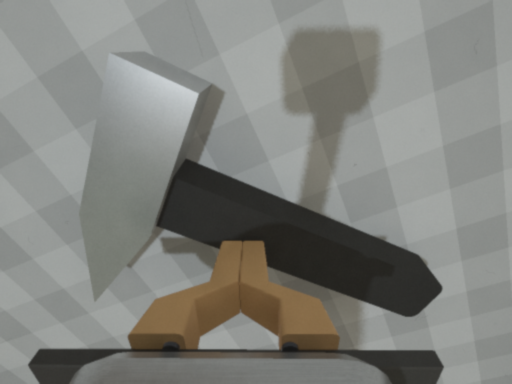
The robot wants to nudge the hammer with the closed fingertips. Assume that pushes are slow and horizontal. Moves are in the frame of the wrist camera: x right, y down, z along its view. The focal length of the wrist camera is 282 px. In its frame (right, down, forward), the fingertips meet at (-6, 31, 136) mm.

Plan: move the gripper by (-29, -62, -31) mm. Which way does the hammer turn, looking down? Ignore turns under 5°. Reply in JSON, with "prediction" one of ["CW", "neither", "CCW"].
{"prediction": "CCW"}
